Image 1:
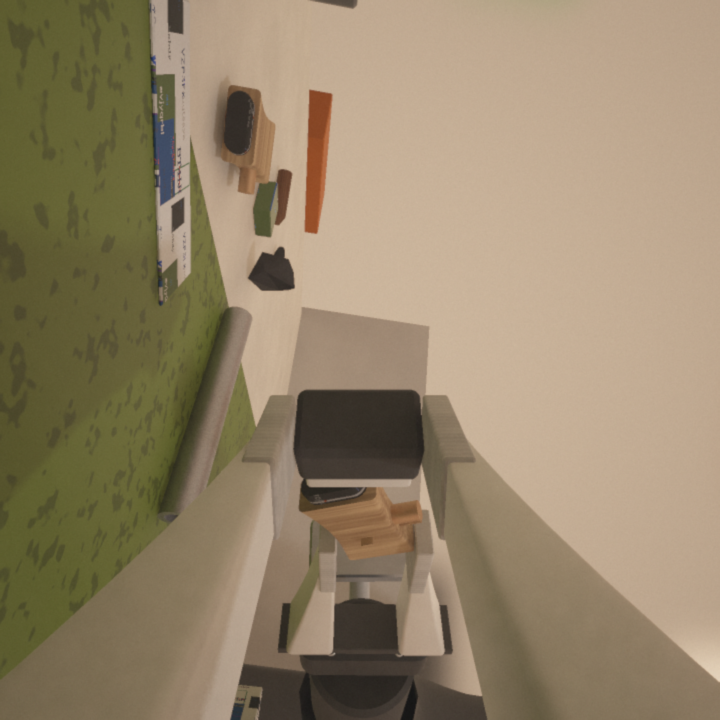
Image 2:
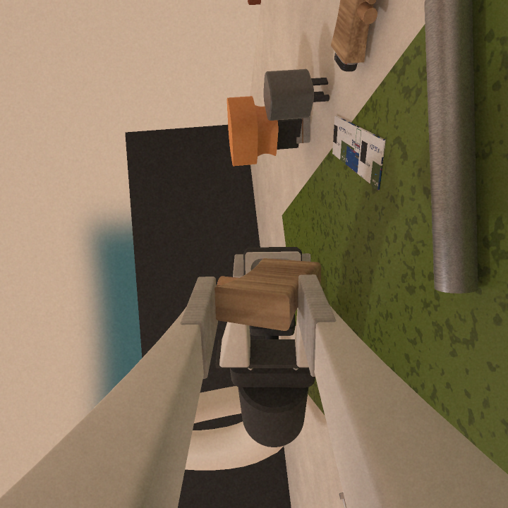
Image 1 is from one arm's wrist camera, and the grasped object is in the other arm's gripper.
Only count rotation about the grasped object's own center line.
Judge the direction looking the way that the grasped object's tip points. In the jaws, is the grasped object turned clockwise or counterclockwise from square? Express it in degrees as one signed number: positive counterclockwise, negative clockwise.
0
